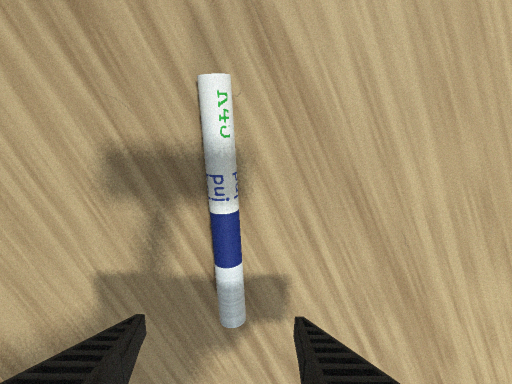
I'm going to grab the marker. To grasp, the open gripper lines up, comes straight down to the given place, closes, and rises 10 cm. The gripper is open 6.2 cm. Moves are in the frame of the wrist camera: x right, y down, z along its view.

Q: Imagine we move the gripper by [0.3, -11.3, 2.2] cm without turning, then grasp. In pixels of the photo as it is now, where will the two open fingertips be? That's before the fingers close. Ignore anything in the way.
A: [168, 74] and [294, 79]

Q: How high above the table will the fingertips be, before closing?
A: 0.3 cm

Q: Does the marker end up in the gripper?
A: Yes.

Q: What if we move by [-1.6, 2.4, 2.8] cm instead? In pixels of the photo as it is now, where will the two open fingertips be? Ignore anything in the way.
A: [135, 346] and [255, 347]

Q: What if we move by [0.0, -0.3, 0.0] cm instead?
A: [145, 317] and [293, 319]
